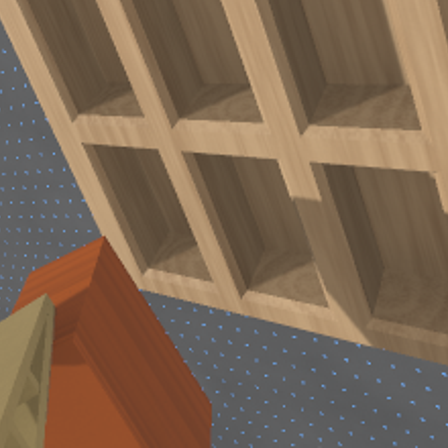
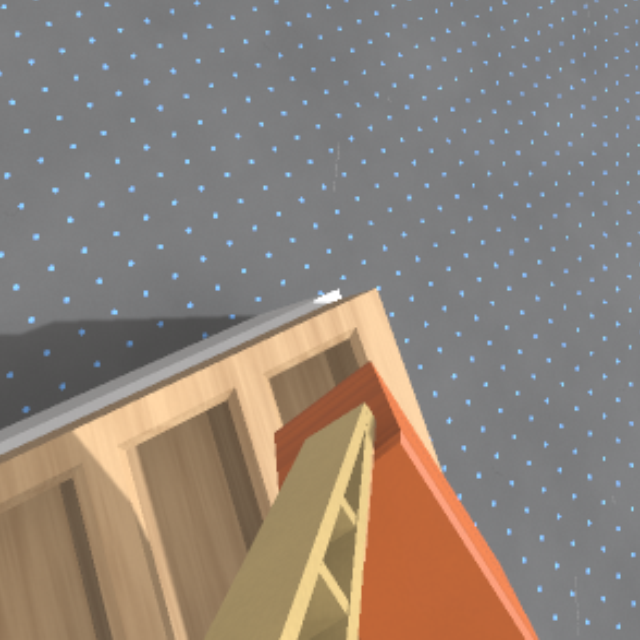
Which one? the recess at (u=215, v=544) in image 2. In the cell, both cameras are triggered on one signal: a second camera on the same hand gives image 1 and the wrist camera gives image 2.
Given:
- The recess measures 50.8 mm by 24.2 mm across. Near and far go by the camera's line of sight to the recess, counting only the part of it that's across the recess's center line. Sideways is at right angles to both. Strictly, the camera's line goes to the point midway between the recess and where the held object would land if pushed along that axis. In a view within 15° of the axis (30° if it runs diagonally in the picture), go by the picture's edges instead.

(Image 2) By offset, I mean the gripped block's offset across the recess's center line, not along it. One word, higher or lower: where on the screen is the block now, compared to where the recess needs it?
higher
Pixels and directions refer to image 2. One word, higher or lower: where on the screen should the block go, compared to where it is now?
lower
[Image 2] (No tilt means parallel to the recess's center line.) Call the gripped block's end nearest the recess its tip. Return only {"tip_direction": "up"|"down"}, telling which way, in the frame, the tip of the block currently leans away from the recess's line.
{"tip_direction": "up"}
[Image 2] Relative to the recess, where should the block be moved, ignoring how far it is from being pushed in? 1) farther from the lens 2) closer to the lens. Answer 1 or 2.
2
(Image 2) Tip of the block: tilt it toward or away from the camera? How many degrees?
Toward, 15°
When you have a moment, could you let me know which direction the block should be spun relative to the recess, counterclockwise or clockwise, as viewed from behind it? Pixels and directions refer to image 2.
Clockwise
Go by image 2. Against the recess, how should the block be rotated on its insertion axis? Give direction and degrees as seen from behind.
Clockwise 16°
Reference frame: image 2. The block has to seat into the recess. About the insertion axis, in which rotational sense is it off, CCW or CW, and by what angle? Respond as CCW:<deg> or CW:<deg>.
CCW:16
